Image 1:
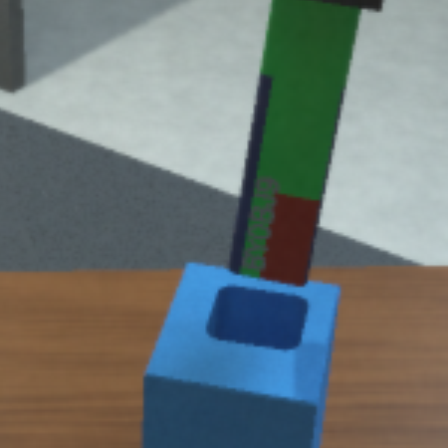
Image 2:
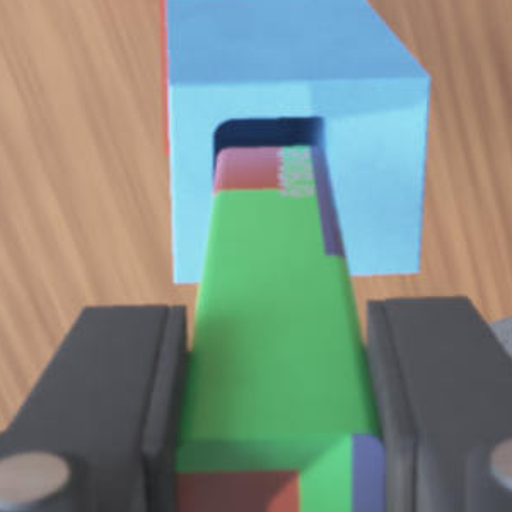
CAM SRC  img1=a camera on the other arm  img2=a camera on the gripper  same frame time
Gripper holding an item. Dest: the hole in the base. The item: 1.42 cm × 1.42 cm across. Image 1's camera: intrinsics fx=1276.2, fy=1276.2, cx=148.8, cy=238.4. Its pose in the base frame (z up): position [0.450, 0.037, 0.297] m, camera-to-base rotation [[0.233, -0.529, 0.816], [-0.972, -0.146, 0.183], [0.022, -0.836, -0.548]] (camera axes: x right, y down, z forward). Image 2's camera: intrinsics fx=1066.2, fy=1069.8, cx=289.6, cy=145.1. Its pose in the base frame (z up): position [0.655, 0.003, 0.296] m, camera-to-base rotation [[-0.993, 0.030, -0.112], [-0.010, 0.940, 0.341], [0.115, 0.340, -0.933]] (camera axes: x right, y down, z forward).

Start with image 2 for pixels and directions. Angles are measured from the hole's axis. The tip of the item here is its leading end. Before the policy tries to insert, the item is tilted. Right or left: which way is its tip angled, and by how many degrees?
Right, 4.2 degrees
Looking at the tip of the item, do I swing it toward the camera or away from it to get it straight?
Toward
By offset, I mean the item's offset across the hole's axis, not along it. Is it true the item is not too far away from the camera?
Yes
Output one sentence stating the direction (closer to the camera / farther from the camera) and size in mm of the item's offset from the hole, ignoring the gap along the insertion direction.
The item is 1.6 mm closer to the camera.
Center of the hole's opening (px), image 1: (257, 316)
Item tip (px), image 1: (270, 261)
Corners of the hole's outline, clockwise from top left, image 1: (220, 283), (311, 297), (298, 352), (202, 337)
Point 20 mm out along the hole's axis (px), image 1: (265, 225)
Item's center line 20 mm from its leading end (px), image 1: (289, 162)
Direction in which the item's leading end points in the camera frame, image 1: [-0.11, 0.87, 0.48]
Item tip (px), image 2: (273, 199)
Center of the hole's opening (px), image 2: (274, 175)
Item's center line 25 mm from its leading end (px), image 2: (275, 274)
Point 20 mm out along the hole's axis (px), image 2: (290, 234)
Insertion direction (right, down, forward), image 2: [-0.12, -0.34, 0.93]
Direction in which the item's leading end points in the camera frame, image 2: [-0.02, -0.28, 0.96]
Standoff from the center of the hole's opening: 11.8 mm
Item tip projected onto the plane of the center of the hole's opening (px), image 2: (265, 167)
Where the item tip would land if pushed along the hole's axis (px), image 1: (266, 313)
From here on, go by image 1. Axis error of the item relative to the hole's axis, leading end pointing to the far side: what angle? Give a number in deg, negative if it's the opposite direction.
-4.9
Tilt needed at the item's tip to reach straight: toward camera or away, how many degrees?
Away, 4.9°
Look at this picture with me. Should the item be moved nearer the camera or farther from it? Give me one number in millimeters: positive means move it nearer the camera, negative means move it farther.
+1.1 mm
